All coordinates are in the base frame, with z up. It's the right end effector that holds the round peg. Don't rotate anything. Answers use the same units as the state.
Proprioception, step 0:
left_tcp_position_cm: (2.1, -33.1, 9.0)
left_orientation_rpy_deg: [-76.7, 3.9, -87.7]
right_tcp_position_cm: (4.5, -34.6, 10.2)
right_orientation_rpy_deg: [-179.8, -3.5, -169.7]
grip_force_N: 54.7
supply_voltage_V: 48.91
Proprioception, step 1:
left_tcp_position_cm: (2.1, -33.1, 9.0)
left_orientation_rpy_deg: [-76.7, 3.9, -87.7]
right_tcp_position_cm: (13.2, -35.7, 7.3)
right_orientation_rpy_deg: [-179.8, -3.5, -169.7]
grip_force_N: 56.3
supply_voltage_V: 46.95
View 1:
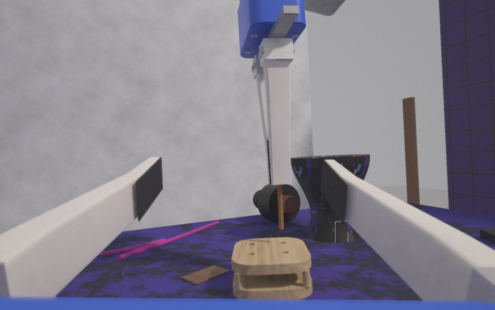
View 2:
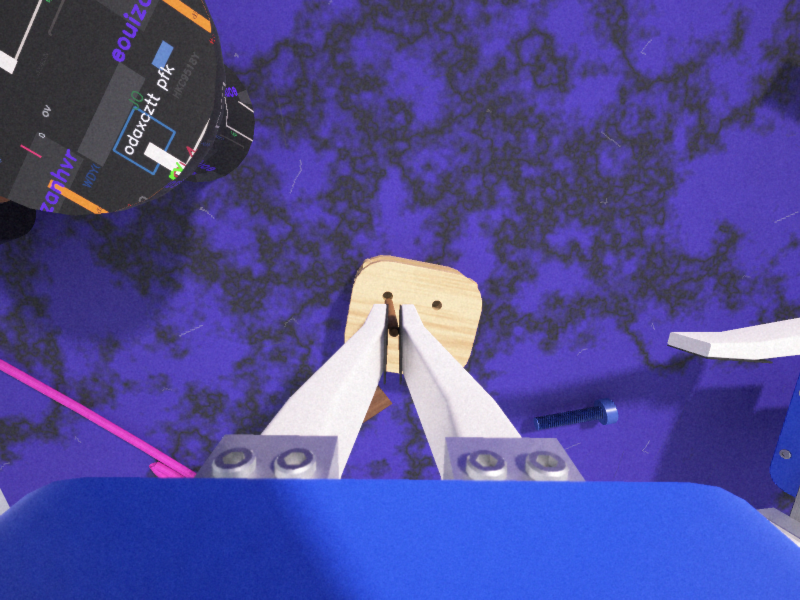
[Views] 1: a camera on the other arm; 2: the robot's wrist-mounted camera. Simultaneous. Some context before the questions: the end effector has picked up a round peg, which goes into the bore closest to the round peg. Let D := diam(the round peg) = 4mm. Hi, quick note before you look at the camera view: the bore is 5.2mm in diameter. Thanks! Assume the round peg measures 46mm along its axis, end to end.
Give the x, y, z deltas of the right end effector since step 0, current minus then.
(8.7, -1.1, -2.9)

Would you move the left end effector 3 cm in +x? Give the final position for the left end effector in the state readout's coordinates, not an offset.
(5.1, -33.1, 9.0)
